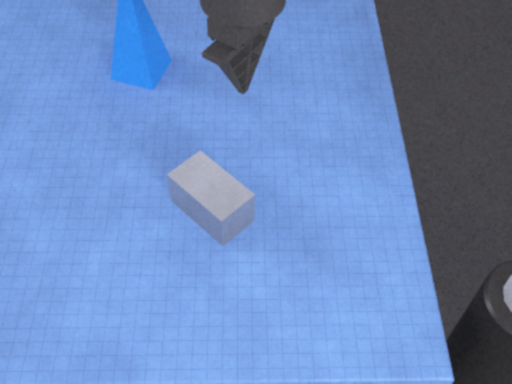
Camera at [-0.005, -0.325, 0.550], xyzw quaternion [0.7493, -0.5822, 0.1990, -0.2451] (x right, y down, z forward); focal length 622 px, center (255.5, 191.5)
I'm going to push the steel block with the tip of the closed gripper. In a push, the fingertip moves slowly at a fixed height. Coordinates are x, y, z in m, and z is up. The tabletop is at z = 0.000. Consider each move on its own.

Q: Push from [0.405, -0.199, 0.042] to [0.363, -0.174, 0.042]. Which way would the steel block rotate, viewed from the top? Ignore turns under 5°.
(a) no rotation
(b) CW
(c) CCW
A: c

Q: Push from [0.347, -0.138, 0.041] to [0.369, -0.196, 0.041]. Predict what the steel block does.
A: It slides, and turns clockwise by about 35° (seen from above).

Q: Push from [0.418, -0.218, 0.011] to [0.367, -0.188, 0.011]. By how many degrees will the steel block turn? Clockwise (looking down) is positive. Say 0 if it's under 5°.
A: -17

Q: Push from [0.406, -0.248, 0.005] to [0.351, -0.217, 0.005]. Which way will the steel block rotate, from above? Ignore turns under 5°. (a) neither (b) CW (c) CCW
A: b
